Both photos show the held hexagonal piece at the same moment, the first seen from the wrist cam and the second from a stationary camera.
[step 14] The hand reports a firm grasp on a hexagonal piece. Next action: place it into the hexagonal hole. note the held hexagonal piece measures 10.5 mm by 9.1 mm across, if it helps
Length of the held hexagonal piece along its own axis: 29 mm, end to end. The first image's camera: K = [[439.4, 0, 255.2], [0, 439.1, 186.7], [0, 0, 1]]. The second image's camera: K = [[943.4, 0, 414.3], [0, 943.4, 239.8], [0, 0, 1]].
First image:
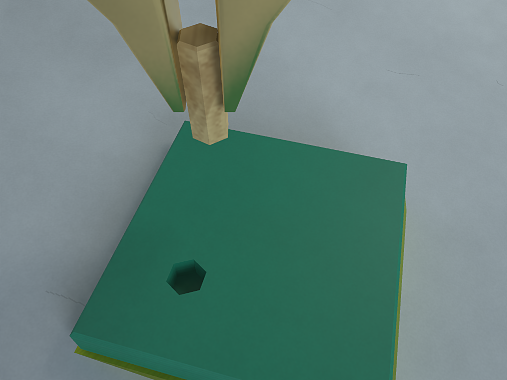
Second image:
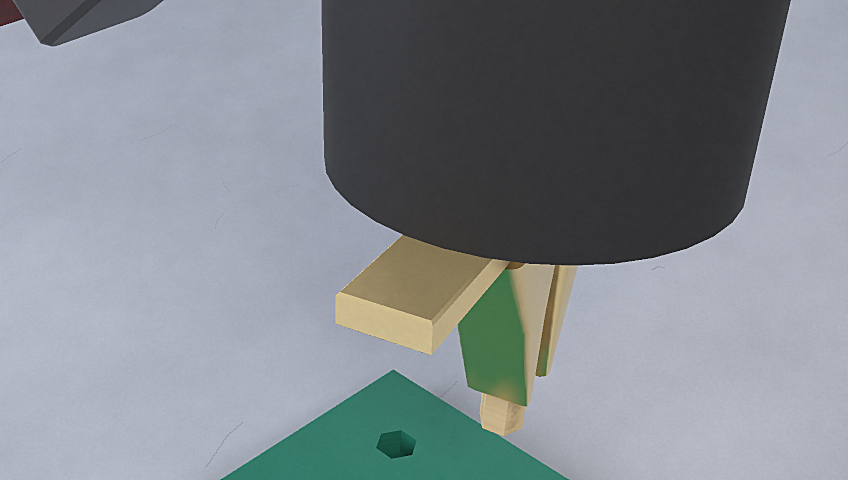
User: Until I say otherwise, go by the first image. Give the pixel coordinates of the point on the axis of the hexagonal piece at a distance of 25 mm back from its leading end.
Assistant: (200, 51)
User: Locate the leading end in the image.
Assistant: (211, 132)
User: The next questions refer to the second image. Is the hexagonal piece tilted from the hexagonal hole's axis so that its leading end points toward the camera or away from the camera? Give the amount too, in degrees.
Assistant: toward, 1°
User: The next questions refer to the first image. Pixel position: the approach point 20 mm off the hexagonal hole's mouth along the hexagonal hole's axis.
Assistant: (176, 237)
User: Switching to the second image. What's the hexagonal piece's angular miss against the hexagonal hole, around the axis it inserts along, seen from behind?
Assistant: 15 degrees counterclockwise
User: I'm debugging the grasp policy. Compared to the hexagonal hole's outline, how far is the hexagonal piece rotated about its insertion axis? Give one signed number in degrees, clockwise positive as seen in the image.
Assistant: -15°
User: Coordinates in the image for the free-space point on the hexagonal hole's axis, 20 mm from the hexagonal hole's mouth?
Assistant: (400, 384)
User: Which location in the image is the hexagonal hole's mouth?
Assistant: (396, 444)
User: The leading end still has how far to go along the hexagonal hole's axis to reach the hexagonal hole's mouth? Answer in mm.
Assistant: 25.8 mm
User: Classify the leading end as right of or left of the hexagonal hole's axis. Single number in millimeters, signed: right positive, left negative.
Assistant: 24.5
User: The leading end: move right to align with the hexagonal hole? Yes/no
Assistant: no
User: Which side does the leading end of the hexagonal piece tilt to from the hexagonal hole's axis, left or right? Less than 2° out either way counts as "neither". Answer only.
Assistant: neither
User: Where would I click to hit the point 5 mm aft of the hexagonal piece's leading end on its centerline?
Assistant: (502, 405)
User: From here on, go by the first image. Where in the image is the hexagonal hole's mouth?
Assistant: (186, 276)
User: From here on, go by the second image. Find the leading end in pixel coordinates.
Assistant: (500, 422)
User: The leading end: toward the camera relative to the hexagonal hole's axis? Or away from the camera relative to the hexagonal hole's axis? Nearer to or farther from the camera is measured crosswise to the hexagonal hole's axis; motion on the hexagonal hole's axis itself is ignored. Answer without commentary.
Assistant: toward
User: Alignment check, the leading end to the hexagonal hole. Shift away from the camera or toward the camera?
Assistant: away
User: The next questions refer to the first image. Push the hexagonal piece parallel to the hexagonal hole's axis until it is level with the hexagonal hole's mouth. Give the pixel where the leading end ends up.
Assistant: (216, 192)
